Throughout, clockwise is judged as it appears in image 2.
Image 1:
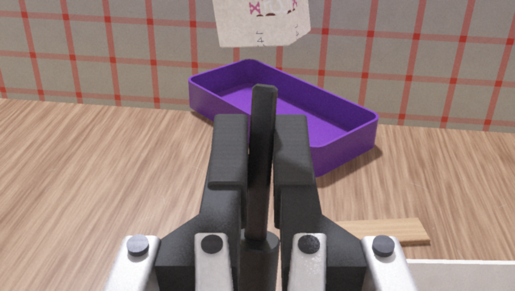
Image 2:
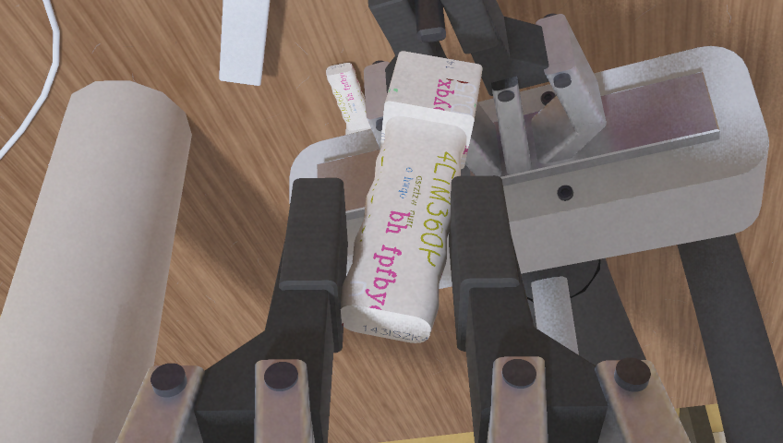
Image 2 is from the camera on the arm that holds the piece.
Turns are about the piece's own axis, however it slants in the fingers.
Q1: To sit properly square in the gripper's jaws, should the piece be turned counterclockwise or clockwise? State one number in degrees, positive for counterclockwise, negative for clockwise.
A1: 5
